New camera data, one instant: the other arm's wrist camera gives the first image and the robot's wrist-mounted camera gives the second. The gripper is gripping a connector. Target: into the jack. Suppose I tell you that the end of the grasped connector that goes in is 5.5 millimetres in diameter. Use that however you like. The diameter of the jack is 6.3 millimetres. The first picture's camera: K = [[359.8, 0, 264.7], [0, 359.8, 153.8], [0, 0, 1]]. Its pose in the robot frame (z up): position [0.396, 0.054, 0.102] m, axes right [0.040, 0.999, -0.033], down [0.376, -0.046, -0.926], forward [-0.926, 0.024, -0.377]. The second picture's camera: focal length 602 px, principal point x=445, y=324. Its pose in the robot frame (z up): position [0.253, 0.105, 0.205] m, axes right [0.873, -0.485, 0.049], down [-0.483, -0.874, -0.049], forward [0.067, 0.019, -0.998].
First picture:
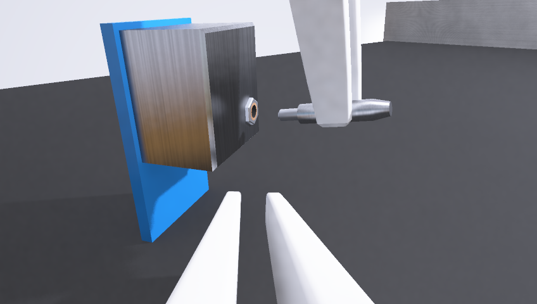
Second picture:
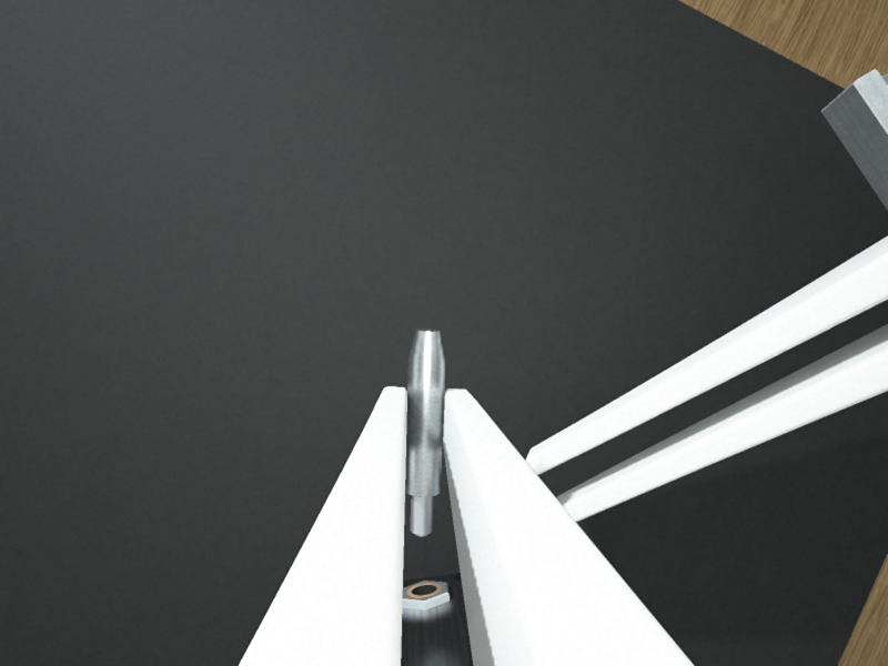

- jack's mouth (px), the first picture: x=253, y=111
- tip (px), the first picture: x=279, y=115
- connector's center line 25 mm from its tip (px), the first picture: x=330, y=112
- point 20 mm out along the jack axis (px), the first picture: x=293, y=114
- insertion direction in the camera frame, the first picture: [-0.94, -0.10, 0.33]
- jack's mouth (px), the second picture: x=424, y=590
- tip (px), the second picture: x=421, y=532
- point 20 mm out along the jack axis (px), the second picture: x=414, y=507
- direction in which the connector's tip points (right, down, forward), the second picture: [-0.04, 0.99, 0.11]
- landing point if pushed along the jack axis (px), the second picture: x=427, y=588
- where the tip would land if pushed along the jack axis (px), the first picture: x=253, y=113
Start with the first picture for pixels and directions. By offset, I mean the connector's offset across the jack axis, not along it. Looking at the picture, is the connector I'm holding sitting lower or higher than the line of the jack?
lower
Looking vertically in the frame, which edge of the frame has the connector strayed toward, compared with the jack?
The bottom edge
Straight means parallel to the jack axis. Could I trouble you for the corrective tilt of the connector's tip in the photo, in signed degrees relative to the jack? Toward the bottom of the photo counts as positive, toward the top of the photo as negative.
-6°
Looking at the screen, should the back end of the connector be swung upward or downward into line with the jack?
downward
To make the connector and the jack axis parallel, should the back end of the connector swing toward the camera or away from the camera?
away
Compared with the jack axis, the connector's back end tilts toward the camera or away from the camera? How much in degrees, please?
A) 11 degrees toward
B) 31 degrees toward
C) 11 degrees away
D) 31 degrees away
A
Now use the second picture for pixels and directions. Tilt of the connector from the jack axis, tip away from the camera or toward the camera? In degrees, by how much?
10 degrees away
